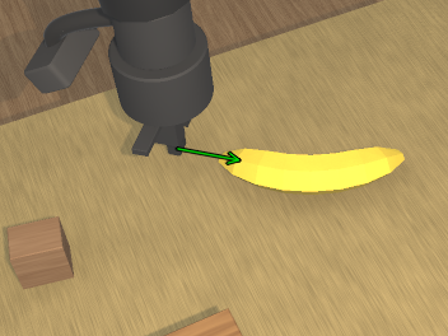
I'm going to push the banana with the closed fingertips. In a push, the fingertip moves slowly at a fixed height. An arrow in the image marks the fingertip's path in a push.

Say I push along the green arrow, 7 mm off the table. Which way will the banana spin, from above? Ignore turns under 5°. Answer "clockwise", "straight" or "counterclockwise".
straight
